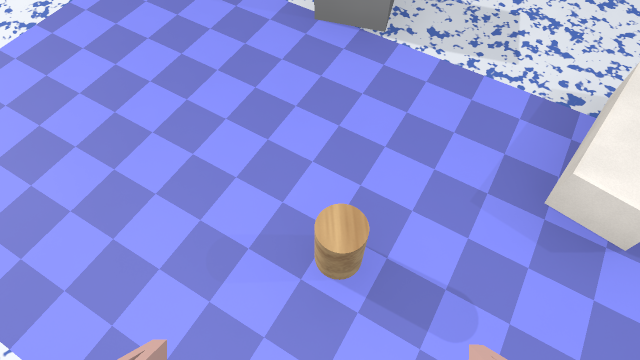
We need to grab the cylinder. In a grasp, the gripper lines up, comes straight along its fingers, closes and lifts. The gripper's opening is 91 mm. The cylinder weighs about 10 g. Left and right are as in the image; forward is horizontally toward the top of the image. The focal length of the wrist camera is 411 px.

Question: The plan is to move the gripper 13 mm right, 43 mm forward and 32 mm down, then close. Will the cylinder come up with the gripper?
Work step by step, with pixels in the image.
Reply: Open fingertips: (241, 259) and (455, 263)
Their height above the table: 38 mm
Way in: clear.
Between the pads: nothing. They close 5 mm short of it.
Answer: No.

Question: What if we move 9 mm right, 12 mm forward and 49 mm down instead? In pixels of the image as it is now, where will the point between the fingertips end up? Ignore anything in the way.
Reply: (338, 345)

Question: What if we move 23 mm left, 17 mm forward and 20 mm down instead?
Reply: (254, 315)

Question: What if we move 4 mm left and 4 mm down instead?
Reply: (305, 359)

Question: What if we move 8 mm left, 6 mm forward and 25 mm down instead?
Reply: (294, 351)
